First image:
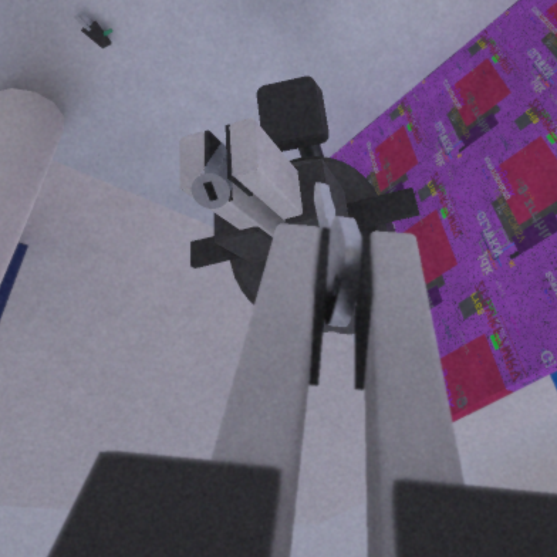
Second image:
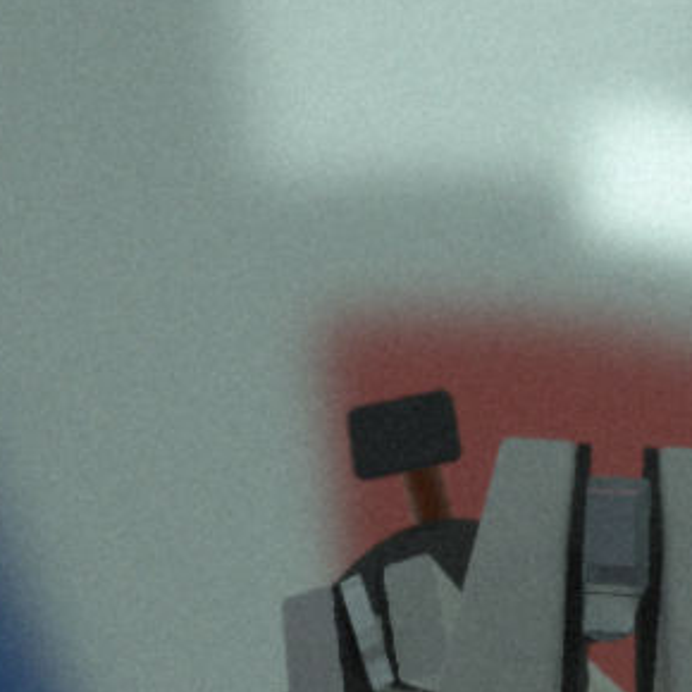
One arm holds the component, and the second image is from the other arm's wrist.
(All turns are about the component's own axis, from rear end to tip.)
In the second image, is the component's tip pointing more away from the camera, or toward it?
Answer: toward
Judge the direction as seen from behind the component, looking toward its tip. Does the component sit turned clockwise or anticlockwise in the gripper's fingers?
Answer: clockwise
